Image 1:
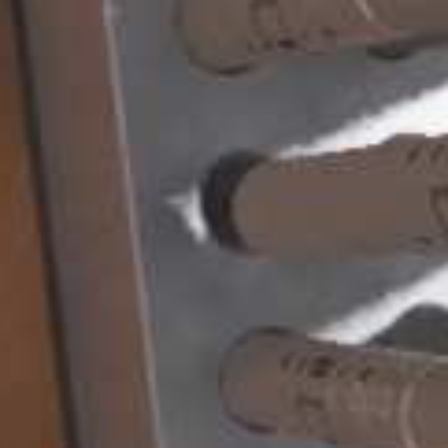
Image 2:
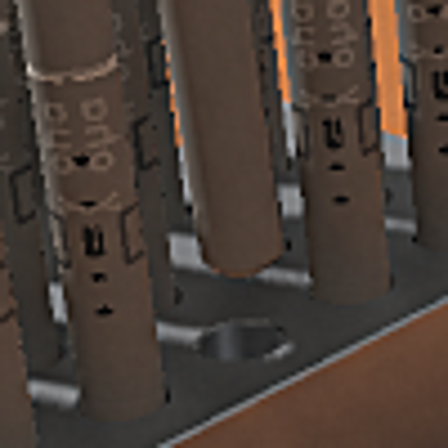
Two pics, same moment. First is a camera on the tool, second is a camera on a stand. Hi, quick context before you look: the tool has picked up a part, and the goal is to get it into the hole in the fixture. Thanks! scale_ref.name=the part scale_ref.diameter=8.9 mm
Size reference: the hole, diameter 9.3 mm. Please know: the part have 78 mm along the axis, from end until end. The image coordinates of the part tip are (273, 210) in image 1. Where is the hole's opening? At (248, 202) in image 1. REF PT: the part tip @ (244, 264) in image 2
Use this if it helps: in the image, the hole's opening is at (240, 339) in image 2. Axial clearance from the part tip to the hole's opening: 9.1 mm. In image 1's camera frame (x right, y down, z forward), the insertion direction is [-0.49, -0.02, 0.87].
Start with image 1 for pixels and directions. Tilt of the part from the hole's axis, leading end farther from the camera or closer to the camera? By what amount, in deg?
0°
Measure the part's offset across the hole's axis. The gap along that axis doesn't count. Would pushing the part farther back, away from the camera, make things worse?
No
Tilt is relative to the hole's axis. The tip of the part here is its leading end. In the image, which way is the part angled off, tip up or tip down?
Tip down
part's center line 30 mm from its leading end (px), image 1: (425, 195)
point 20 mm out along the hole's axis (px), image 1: (336, 200)
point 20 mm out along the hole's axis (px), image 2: (219, 170)
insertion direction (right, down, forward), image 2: [0.02, 0.87, 0.49]
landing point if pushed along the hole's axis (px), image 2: (253, 340)
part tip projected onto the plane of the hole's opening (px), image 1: (236, 210)
